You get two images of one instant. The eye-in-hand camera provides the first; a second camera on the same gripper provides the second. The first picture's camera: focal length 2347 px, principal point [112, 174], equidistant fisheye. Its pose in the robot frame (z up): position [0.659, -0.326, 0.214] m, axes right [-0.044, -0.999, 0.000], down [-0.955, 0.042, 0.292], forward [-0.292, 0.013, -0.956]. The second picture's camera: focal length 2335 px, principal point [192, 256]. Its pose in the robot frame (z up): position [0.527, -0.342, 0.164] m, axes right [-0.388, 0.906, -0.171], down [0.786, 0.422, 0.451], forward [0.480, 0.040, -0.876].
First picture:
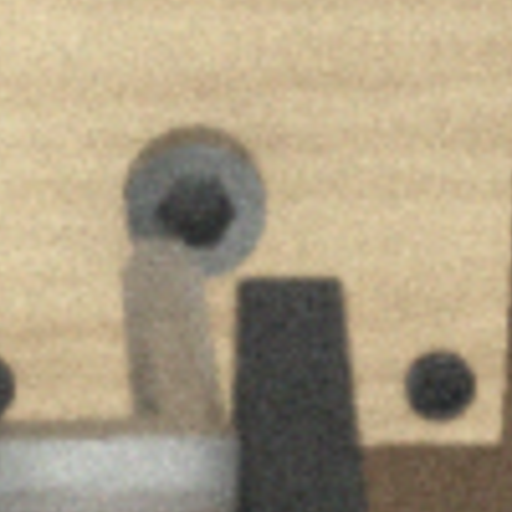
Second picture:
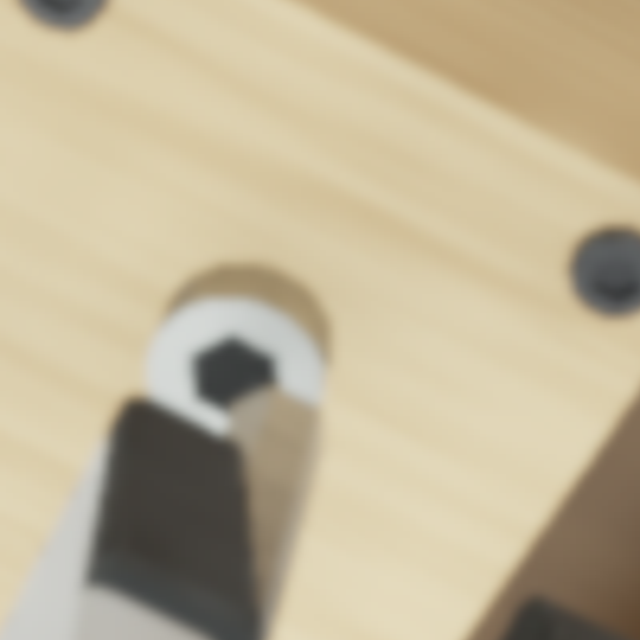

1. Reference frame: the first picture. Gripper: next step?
Shift the held hex key 3 mm right and 2 mm closer to the camera. Then slide it straight in.
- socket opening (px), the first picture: [196, 212]
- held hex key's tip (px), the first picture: [159, 269]
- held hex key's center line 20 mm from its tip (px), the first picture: [173, 373]
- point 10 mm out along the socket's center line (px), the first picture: [200, 253]
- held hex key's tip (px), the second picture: [279, 426]
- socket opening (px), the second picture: [234, 378]
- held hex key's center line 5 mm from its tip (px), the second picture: [266, 467]
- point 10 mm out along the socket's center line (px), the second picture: [208, 462]
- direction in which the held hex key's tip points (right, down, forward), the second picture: [0.18, -0.42, 0.89]
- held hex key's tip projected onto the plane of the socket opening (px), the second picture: [293, 371]
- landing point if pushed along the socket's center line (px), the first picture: [158, 241]
